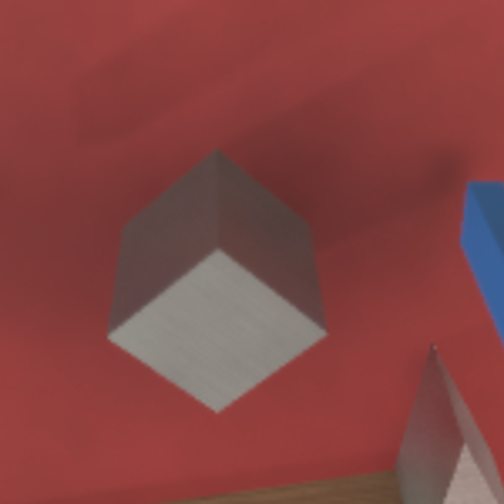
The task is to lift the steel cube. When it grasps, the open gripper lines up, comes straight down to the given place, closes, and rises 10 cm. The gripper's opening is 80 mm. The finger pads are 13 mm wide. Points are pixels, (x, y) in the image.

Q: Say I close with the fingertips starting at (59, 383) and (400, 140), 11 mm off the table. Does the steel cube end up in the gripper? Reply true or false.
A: true
